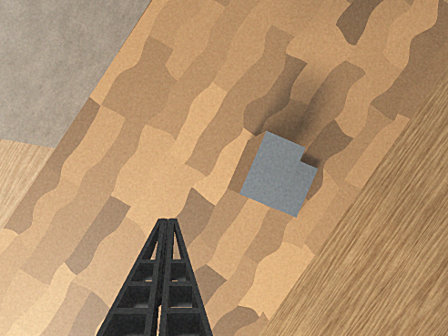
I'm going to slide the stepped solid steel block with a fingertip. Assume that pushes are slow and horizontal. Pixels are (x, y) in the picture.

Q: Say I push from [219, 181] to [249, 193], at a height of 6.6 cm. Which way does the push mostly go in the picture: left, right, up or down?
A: right

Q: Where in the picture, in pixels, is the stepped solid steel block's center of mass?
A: [265, 173]

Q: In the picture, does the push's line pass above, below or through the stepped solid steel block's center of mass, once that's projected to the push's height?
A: Below it

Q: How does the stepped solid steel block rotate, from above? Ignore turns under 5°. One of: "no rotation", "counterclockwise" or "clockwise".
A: counterclockwise
